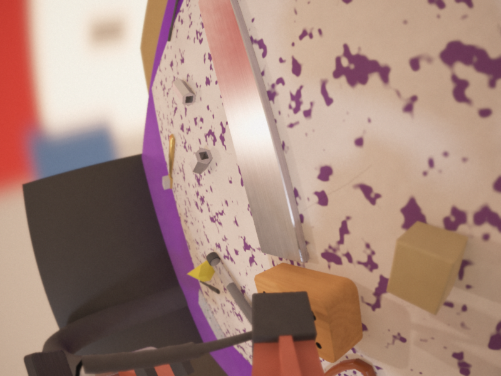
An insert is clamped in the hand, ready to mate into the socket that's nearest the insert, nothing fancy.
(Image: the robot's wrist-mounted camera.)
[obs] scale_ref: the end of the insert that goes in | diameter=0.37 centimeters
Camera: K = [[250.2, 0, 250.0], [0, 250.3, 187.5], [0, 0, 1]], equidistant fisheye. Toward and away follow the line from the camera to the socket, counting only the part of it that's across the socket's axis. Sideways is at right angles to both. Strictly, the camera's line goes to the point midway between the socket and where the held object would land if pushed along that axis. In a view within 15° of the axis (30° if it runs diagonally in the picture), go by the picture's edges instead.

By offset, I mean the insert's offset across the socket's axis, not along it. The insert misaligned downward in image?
No
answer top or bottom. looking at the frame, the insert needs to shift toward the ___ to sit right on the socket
bottom
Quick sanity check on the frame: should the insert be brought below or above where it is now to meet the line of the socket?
Below
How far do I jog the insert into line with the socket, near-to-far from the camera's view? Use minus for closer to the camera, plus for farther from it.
+2.9 mm
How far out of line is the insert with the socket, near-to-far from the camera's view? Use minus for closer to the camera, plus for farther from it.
-2.9 mm
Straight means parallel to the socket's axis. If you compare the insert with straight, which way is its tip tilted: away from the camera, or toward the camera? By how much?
Away from the camera, 18.4 degrees
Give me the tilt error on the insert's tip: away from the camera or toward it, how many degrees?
Away from the camera, 18.4°
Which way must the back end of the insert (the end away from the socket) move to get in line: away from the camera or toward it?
Away from the camera
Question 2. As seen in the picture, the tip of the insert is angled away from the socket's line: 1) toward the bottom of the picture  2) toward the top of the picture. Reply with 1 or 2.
1
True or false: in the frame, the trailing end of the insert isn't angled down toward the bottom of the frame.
True
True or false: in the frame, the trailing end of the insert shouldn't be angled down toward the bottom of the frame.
False
